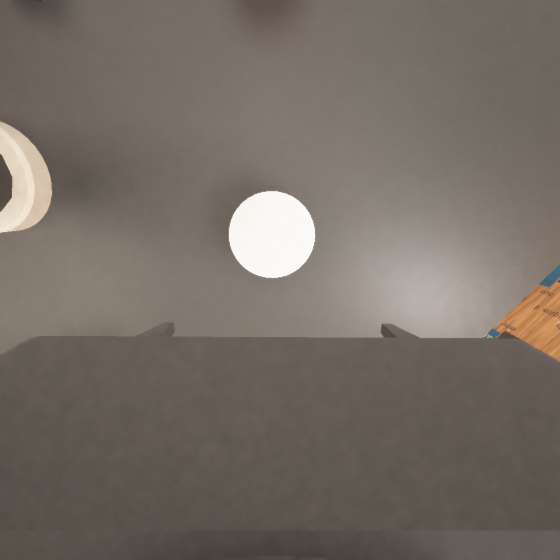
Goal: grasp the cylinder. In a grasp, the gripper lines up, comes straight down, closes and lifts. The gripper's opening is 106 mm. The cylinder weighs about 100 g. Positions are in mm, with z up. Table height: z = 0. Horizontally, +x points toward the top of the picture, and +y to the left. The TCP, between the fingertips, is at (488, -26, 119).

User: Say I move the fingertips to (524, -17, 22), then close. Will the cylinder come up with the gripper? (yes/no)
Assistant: yes

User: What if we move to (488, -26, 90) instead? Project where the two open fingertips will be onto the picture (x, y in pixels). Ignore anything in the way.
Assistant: (191, 305) and (364, 306)
